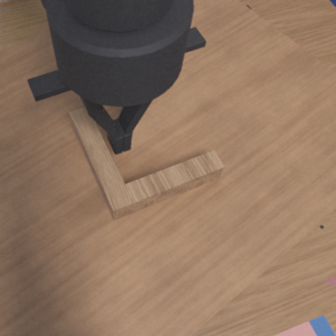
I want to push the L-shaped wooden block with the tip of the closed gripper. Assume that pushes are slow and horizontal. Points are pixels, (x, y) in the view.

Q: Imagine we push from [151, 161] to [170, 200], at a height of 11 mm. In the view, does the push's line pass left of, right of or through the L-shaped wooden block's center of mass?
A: Right of it

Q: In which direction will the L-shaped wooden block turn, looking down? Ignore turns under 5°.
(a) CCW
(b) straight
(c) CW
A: c
